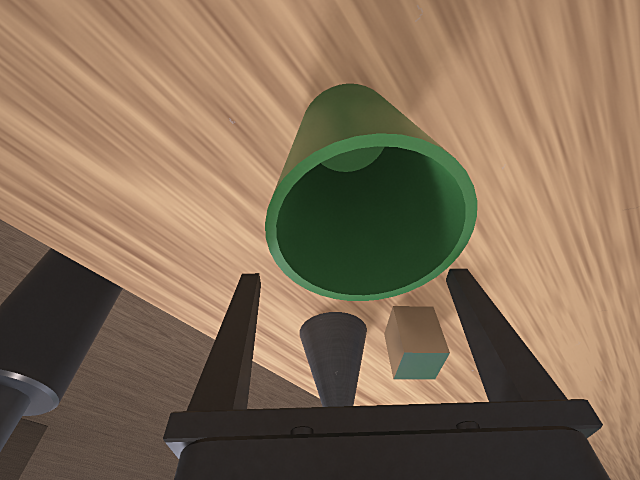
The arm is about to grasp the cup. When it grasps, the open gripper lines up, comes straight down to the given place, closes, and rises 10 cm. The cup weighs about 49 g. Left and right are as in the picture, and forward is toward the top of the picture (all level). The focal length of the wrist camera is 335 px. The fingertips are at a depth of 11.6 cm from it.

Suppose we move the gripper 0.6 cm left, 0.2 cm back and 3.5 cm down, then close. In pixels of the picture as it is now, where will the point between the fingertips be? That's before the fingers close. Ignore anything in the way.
(330, 220)

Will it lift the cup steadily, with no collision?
No.

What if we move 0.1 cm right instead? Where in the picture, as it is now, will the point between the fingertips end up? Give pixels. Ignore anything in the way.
(356, 276)
